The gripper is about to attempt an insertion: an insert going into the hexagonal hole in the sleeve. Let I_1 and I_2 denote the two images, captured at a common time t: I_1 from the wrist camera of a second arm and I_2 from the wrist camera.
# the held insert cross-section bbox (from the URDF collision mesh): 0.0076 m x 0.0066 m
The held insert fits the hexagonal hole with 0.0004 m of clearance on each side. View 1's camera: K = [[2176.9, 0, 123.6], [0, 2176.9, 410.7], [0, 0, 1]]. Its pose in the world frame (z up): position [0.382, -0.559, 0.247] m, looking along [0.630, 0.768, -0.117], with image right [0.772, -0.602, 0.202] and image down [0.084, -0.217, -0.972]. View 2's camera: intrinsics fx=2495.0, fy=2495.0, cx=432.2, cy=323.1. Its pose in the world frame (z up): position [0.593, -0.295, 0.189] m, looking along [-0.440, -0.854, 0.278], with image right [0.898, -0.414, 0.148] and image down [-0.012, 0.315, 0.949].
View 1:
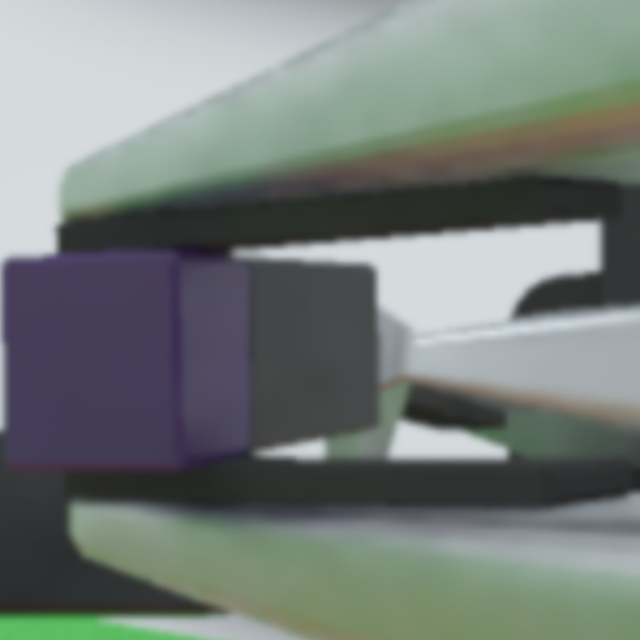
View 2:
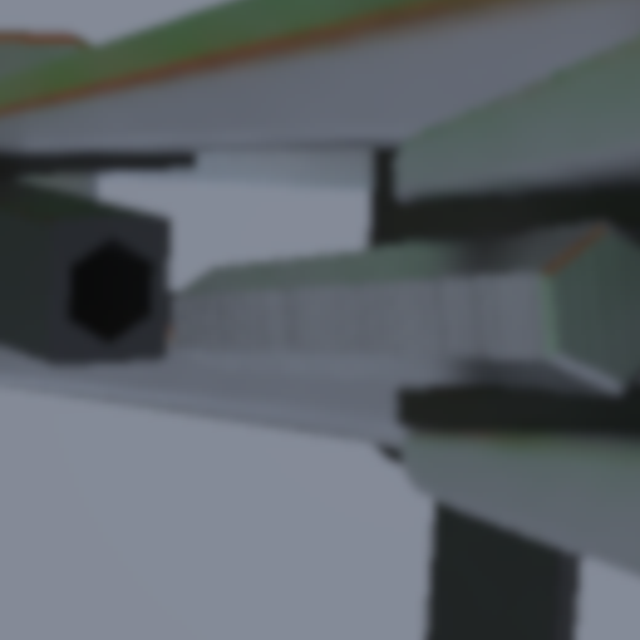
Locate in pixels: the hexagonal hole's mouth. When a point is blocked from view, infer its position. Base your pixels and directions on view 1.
[306, 347]
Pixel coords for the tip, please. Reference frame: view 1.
[370, 348]
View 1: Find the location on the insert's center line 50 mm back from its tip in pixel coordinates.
[359, 426]
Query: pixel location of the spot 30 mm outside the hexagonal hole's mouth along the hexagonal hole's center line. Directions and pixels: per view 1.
[414, 340]
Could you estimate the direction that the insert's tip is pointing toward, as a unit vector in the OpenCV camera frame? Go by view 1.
[-0.09, -0.13, -0.99]
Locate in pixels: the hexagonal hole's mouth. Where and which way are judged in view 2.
[111, 291]
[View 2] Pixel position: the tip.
[216, 318]
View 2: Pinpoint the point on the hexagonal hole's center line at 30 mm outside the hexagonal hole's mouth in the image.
[319, 356]
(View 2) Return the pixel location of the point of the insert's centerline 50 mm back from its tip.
[437, 313]
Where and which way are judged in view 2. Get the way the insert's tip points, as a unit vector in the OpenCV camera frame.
[-0.32, 0.00, 0.95]
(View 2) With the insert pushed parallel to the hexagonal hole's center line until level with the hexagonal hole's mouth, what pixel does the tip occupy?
[113, 286]
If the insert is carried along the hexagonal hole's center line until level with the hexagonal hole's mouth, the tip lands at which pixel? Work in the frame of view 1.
[309, 352]
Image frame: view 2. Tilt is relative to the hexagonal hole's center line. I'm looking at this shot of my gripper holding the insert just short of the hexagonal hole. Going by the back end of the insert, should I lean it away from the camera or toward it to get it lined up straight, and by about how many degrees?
Away from the camera, 19°
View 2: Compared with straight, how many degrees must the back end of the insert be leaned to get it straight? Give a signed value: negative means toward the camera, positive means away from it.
+19°
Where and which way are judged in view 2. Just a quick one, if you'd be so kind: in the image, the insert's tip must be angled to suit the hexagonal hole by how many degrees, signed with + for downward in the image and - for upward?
-4°
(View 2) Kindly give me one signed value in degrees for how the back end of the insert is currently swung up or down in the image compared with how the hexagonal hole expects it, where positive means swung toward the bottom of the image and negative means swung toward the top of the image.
-4°
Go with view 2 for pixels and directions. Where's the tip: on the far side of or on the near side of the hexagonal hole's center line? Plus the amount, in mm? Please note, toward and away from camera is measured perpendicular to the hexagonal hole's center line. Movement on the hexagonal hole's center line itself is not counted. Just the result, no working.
far side, 0.1 mm
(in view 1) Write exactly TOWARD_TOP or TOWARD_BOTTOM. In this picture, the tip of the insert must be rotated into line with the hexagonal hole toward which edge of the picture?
TOWARD_BOTTOM
